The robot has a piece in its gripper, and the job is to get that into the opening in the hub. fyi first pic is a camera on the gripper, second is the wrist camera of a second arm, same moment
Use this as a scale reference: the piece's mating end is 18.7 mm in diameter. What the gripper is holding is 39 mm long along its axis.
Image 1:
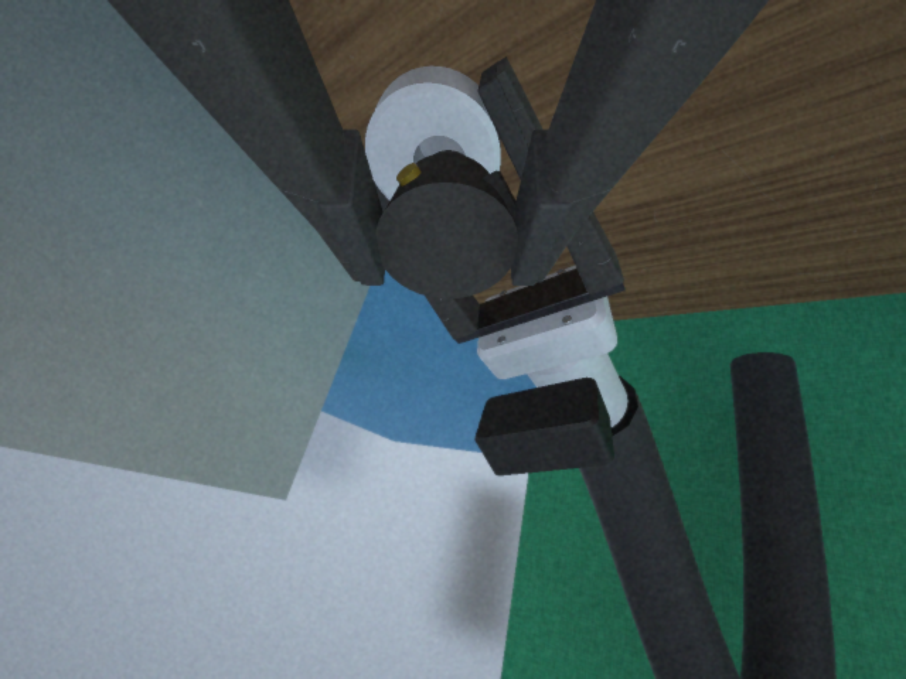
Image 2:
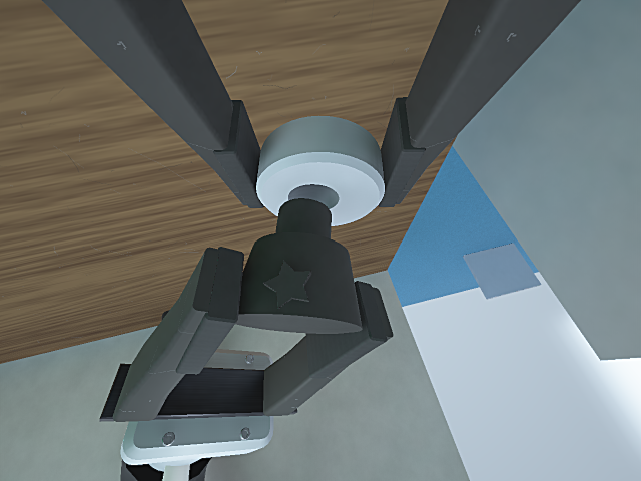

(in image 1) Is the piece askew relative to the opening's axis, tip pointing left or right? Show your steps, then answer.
Tip at x=448, y=176
30 mm back along its center line: x=447, y=230
If it were straight, that would be at x=441, y=230
The difference has a component of 6.2 px right
At about 3.42 px/mm, that's 6.2 / 3.42 = 1.8 mm
Its rear end leans asin(1.8 / 30) = 3° that way, so its tip points left
So: left
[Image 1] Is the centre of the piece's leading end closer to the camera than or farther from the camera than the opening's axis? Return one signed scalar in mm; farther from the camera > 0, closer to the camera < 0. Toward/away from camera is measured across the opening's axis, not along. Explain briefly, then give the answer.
Image 1: tip at x=448, y=176, opening at x=440, y=163
Image 2: tip at x=305, y=212, opening at x=313, y=199
Let g be the gap along the axis, d the offset away from image 1's camera, and s the offset to the right in image 1
s ≈ 3.7 mm
In image 1 it looks 3.3 mm out along the axis: 0.47 g + 0.88 d - 0.02 s = 3.3
In image 2 it looks 4.7 mm out along the axis: 0.84 g - 0.42 d - 0.34 s = 4.7
Solving: g = 7.1 mm, d = 0.0 mm
So: 0.0
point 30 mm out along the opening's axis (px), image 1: x=431, y=213
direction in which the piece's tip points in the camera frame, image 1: [0.01, -0.79, 0.61]
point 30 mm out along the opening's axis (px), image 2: x=312, y=276
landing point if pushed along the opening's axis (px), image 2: x=306, y=195
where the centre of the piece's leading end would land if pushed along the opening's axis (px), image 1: x=450, y=166
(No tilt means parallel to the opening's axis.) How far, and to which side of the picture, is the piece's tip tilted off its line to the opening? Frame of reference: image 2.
3° to the right
